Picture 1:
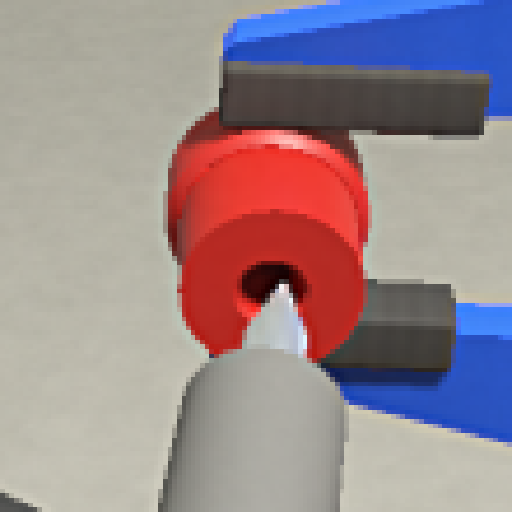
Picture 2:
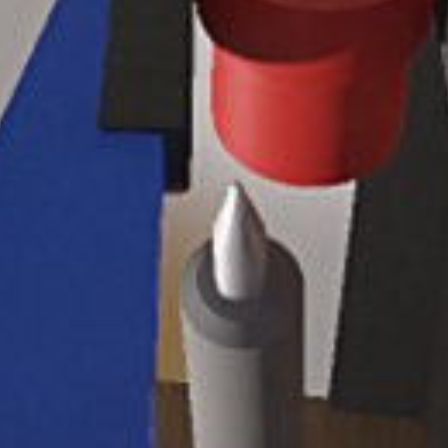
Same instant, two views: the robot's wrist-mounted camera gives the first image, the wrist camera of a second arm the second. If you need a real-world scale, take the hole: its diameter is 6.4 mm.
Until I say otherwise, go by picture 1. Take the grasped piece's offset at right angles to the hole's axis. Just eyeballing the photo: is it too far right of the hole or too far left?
It's too far right.
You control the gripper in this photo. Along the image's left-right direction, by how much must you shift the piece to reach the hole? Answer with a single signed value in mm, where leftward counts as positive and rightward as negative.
+1.1 mm
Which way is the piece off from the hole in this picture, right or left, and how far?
Right, 1.1 mm
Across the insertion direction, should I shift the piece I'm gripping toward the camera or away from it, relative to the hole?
I should shift it away from the camera.
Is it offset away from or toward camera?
Toward
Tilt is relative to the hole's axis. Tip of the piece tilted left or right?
Right
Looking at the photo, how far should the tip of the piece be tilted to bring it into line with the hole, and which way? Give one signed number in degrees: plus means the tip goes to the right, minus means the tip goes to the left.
-7°
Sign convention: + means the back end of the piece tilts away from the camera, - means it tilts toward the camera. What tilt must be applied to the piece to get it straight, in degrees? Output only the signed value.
-2
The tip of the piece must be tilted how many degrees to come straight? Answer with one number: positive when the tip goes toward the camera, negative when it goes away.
-2°
